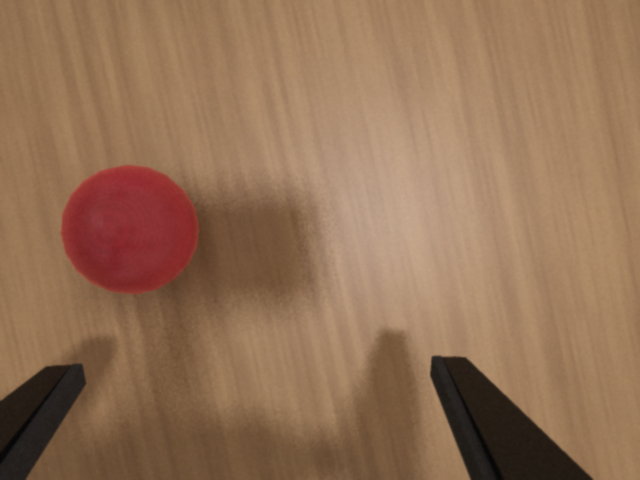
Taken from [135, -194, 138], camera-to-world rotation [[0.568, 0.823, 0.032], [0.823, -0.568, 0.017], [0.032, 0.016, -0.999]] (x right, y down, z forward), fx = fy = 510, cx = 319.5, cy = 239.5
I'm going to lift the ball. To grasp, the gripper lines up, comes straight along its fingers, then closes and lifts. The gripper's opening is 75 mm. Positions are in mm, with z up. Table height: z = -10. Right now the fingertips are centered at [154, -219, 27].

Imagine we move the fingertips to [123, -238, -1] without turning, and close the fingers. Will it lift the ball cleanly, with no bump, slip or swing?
No.

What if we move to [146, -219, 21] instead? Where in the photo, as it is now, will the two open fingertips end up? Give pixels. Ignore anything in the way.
[74, 335] and [403, 328]

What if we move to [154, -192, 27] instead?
[191, 299] and [532, 293]

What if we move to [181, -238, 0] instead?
[126, 466] and [402, 458]
